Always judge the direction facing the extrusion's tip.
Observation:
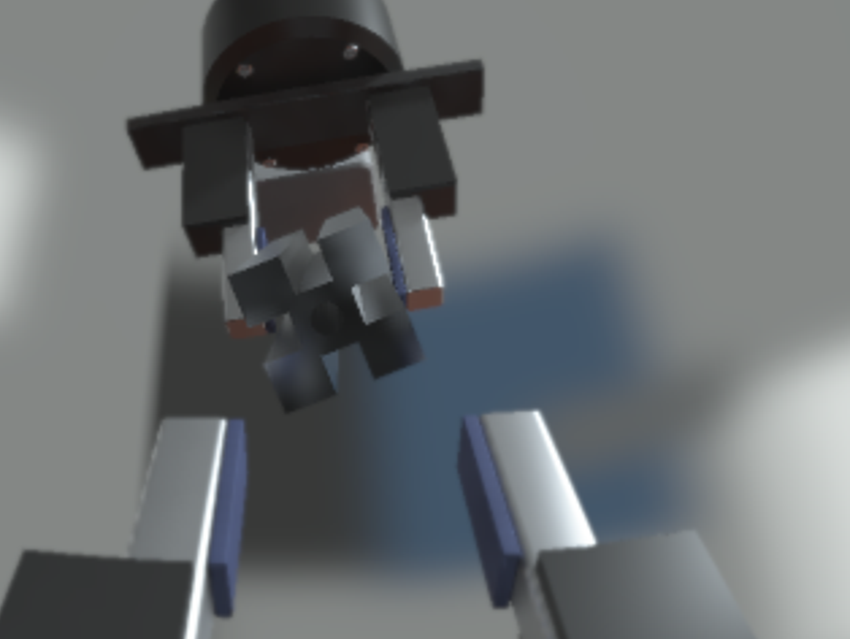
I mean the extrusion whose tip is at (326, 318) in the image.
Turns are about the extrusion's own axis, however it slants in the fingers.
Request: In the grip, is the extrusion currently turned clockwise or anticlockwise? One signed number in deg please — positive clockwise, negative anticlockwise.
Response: -13
